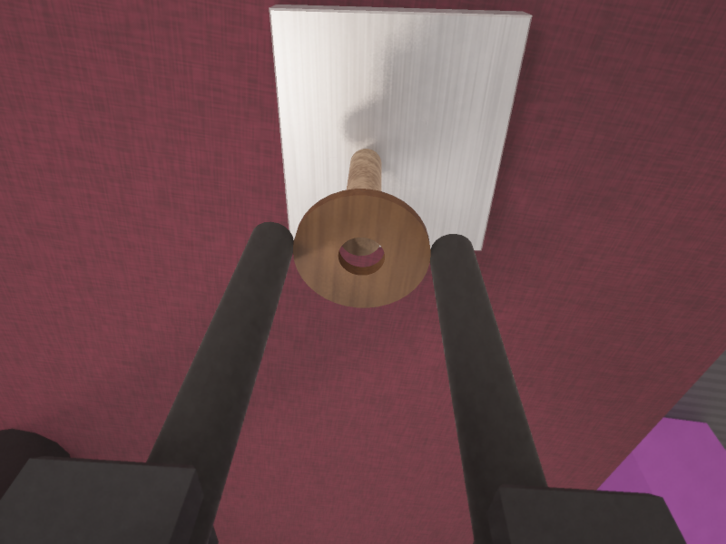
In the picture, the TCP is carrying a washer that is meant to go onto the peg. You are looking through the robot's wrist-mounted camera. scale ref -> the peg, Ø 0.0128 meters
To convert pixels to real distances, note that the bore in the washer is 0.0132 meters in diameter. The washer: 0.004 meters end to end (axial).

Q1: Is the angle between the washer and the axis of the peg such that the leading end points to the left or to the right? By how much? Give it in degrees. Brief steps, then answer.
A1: Leading end at [362, 248]
10 mm back along its center line: [360, 269]
If it were straight, that would be at [360, 268]
The difference has a component of 0.2 px to the left
At about 3.69 px/mm, that's 0.2 / 3.69 = 0.1 mm
Its rear end leans asin(0.1 / 10) = 1° that way, so its leading end points to the right
Final answer: 1° right

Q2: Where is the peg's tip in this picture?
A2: [360, 238]

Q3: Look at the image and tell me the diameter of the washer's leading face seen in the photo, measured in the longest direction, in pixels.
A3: 134

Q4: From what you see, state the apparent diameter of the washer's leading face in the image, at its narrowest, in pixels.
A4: 110

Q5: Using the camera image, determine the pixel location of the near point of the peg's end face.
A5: [361, 219]

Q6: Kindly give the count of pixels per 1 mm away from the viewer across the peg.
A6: 2.8

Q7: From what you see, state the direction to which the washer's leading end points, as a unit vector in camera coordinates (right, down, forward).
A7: [0.04, -0.61, 0.79]

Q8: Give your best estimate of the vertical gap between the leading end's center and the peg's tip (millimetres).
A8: 6.6

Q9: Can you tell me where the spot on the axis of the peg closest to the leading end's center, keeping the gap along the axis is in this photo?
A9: [359, 250]

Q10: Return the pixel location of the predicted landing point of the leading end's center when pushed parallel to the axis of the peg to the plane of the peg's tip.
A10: [362, 236]
